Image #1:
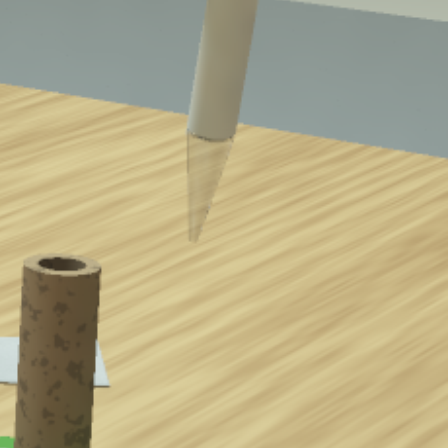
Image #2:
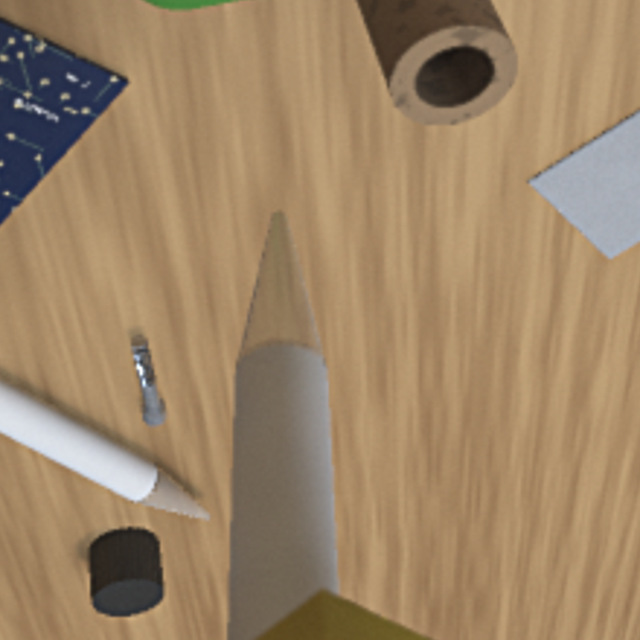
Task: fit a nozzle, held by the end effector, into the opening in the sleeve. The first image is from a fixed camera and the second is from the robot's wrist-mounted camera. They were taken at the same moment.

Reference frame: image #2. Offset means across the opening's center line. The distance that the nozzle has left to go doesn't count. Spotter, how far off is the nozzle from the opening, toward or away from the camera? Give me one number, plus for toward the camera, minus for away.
-7.3 mm

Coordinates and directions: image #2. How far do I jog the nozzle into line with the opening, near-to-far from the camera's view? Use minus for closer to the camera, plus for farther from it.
-7.3 mm

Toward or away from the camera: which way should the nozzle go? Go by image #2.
Toward the camera

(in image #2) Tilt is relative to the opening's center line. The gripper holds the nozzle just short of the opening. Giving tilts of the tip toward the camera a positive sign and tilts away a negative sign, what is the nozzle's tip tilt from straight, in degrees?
-8.8°

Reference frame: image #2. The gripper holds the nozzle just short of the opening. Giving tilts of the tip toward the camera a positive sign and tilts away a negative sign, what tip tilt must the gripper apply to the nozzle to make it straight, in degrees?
+8.8°

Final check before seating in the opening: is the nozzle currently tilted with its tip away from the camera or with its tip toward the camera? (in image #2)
It is tilted with its tip 8.8° away from the camera.

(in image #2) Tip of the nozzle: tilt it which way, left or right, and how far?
7.4° to the left

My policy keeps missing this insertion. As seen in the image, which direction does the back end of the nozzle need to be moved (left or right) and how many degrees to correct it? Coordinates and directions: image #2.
Right, 7.4 degrees

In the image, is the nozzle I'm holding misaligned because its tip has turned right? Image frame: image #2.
Yes

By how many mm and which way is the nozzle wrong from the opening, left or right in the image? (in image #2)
28.7 mm left

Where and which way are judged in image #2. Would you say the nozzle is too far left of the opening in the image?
Yes

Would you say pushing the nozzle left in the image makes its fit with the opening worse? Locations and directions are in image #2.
Yes
